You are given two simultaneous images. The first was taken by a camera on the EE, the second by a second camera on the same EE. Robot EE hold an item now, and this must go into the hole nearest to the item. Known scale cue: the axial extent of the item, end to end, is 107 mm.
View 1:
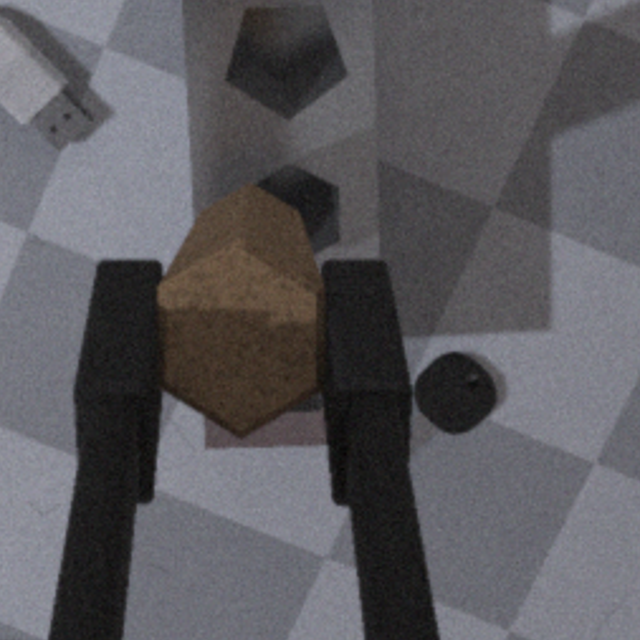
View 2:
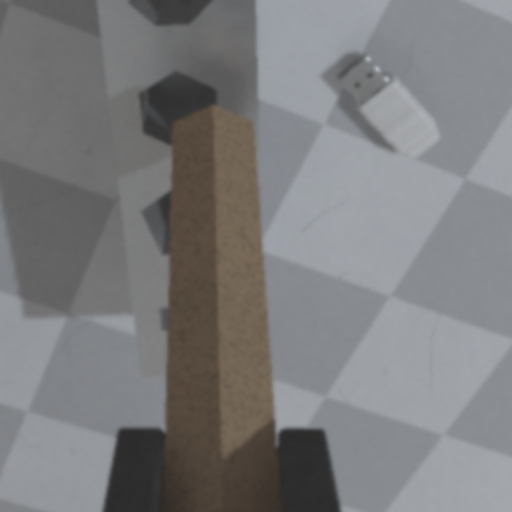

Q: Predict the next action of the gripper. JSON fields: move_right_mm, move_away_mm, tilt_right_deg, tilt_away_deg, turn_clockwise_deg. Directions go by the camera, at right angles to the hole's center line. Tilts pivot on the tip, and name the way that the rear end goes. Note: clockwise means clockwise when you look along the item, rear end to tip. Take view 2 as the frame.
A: {"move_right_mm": -9.6, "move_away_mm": -0.1, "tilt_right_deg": -2, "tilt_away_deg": -18, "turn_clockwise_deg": -2}
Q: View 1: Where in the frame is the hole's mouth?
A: (292, 215)
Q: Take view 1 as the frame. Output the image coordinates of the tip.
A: (249, 240)
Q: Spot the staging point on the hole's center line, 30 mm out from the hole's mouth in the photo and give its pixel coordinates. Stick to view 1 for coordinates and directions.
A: (297, 275)
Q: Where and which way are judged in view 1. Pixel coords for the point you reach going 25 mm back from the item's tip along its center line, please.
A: (248, 255)
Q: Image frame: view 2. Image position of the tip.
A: (213, 136)
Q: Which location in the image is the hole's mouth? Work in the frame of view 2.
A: (179, 111)
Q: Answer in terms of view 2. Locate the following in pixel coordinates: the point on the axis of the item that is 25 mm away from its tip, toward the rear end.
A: (214, 205)
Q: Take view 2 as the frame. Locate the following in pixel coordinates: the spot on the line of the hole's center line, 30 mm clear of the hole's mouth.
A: (175, 160)
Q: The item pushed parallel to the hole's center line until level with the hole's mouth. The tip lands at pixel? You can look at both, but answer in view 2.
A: (213, 113)
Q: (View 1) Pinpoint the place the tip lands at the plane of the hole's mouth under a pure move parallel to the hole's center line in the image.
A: (249, 212)
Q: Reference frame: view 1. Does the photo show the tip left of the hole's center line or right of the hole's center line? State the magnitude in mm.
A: 9.6 mm left
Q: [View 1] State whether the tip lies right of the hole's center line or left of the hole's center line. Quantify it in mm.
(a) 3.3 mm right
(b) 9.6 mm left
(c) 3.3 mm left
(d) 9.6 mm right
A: b
